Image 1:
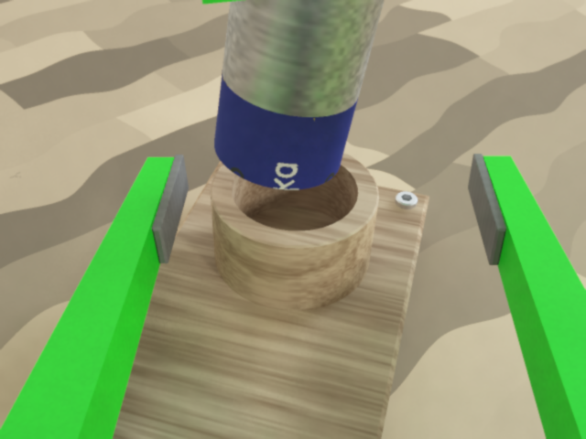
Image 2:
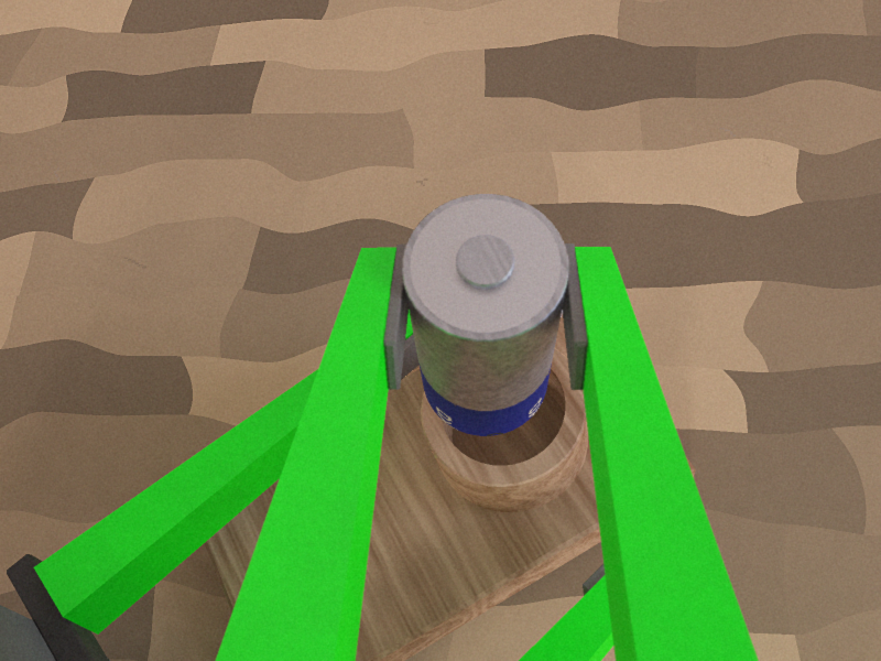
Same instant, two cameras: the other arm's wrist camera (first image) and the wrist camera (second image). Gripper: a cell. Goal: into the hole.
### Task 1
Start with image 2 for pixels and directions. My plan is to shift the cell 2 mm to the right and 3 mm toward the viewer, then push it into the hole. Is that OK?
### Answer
Not yet. Tilt the cell's rear end 6 degrees to the left and 6 degrees away from the viewer, pivoting on its tip. Then make that move, and guide it straight in.
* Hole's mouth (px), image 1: (294, 188)
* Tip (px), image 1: (277, 151)
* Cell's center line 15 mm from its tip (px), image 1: (290, 86)
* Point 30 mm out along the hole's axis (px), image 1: (300, 60)
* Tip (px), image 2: (485, 376)
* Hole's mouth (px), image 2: (502, 405)
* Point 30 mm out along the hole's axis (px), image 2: (485, 342)
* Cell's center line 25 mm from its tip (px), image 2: (485, 328)
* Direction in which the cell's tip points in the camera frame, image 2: [0.05, 0.40, 0.92]
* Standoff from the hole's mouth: 9 mm
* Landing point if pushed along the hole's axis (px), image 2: (490, 394)
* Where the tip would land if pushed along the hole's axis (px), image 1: (277, 187)
